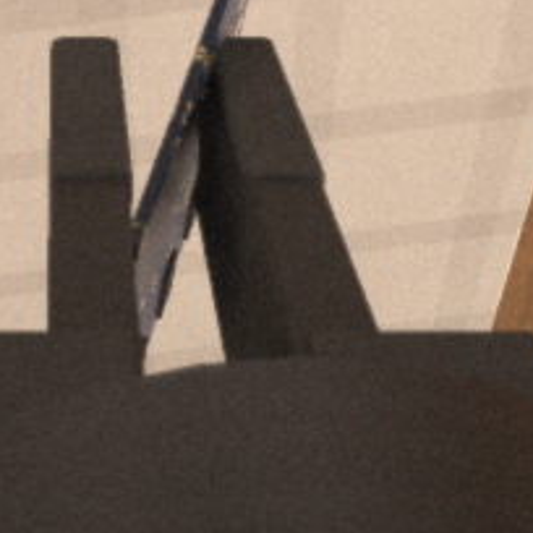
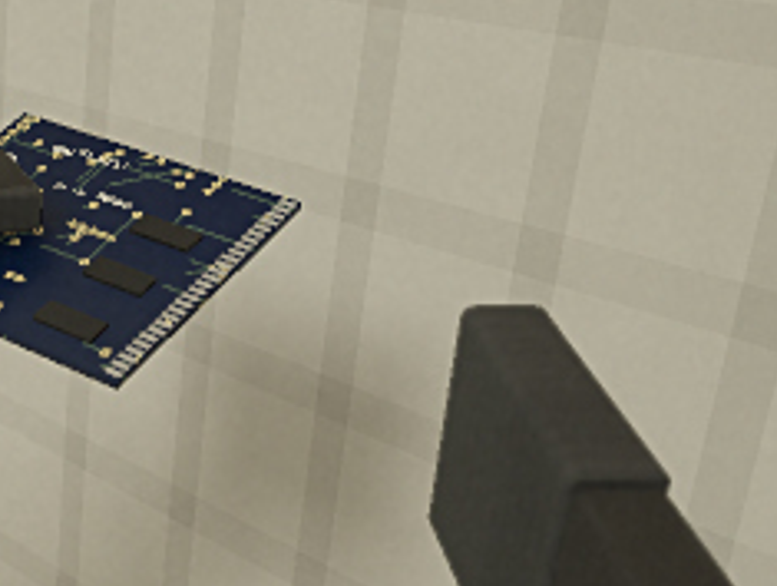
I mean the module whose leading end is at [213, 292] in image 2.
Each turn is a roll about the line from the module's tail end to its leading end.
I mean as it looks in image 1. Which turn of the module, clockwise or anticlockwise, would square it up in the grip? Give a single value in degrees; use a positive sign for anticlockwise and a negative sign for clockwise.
20
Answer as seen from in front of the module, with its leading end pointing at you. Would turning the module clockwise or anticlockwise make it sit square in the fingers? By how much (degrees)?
20 degrees clockwise
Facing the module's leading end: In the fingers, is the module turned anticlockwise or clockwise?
anticlockwise
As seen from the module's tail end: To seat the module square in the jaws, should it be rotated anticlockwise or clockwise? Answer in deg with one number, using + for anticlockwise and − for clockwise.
20
